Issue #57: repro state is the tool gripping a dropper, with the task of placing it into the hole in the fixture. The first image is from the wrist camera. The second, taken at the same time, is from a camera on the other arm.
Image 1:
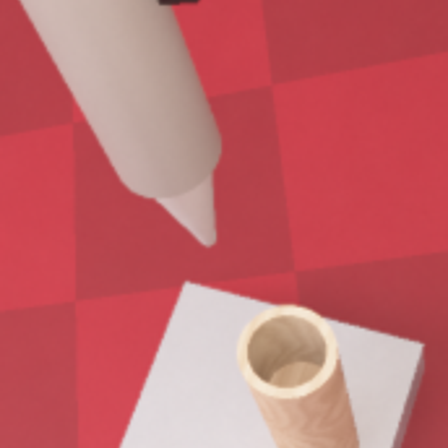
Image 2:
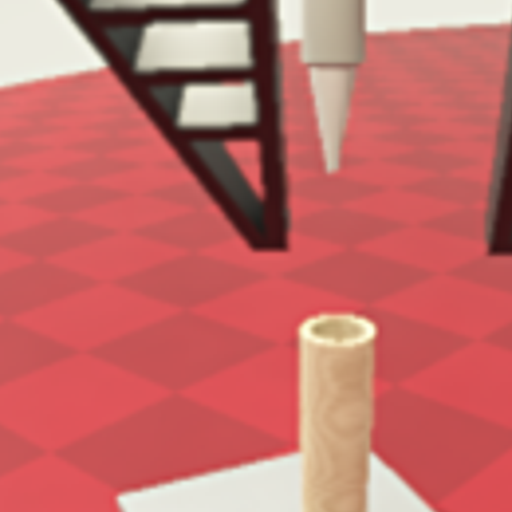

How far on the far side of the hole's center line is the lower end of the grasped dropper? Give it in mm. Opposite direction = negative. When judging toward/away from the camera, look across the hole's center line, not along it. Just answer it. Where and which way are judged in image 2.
6.9

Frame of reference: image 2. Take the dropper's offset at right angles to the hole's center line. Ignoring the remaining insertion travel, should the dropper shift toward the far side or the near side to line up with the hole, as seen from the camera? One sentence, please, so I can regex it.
It should shift toward the near side.

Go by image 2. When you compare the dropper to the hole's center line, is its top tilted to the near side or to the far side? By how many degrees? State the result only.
2 deg to the far side

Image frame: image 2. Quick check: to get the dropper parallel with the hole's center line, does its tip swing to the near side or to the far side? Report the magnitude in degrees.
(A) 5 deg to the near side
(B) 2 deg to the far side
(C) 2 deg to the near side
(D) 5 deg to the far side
B

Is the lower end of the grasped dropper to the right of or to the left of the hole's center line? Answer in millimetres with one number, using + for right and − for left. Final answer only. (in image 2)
-1.5

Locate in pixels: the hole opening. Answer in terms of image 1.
(286, 351)

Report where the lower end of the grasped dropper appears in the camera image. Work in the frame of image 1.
(208, 239)

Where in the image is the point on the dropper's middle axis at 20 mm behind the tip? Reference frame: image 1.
(171, 159)

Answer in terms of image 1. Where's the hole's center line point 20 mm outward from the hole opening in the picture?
(268, 298)

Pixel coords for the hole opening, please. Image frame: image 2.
(337, 330)

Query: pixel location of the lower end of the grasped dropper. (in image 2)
(332, 170)

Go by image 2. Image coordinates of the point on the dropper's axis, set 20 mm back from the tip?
(333, 69)

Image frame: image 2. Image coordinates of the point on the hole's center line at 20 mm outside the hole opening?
(339, 234)

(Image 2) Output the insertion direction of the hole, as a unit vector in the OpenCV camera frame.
[-0.02, 0.85, 0.52]

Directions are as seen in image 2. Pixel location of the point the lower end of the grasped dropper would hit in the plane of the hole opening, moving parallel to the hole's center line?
(330, 316)

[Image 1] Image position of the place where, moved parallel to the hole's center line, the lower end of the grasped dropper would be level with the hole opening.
(246, 328)
